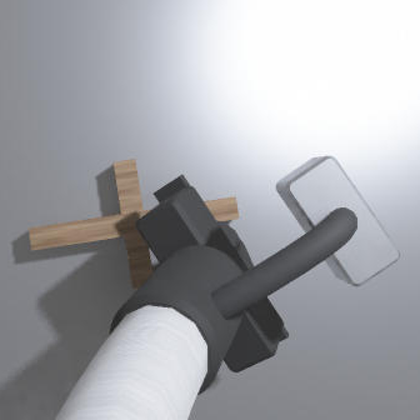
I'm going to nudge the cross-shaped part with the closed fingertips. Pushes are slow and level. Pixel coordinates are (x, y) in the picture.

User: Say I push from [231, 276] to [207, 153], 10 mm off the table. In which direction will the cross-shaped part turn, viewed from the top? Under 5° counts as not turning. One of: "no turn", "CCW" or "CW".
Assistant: CCW
